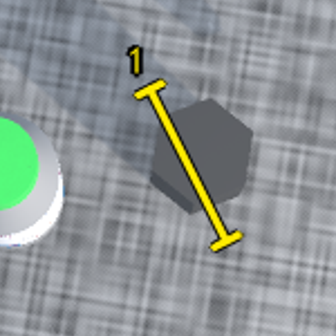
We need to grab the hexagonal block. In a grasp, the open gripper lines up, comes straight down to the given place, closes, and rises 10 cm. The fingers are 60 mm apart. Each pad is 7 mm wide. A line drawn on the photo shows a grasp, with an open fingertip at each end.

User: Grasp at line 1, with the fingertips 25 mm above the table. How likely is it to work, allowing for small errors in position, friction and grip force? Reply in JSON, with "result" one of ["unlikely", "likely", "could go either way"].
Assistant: {"result": "likely"}
